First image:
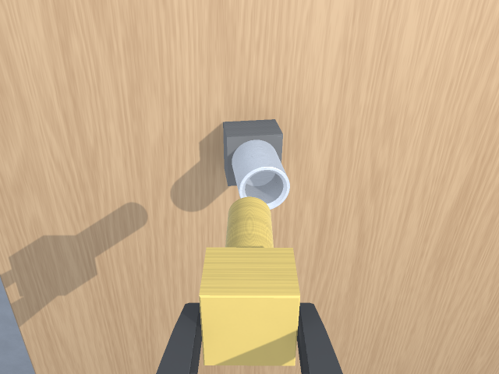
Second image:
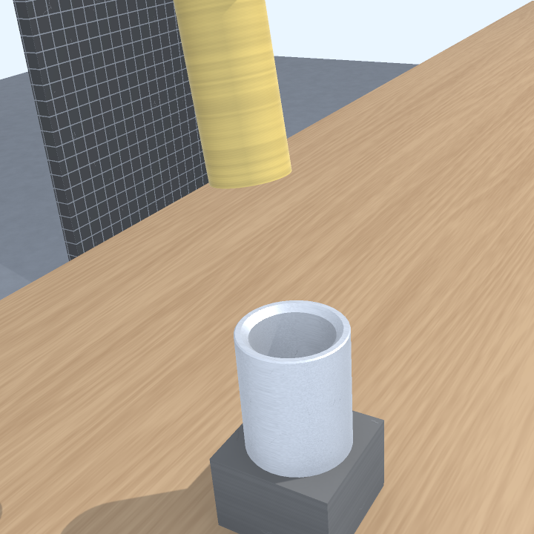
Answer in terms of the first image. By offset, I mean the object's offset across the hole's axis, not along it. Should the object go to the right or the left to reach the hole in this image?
The right

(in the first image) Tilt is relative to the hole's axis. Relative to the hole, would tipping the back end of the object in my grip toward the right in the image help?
Yes

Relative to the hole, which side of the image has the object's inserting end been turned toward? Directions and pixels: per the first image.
Right

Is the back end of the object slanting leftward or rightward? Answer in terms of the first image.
It slants leftward.

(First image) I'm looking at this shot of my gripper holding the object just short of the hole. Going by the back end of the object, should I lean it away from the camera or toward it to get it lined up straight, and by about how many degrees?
Away from the camera, 6°

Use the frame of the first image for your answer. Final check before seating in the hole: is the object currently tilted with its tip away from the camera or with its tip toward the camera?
It is tilted with its tip 6° away from the camera.

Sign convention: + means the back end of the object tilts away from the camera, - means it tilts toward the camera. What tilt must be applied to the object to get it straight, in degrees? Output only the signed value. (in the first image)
+6

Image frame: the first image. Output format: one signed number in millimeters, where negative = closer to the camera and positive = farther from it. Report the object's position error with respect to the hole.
-13.2
